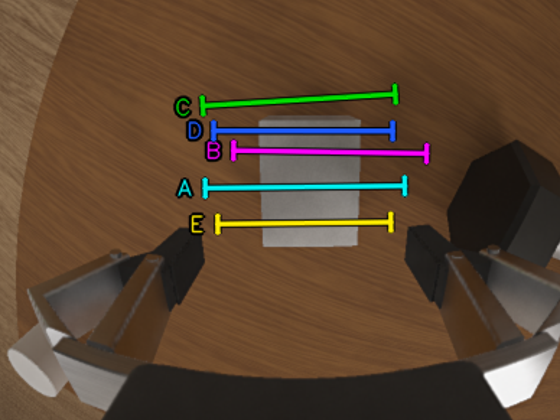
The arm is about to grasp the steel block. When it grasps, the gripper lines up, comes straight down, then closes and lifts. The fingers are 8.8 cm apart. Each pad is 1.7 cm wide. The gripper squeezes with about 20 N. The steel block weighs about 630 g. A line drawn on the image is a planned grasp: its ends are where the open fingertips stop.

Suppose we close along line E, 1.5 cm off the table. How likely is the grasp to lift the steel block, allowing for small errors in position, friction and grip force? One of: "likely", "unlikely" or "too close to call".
likely
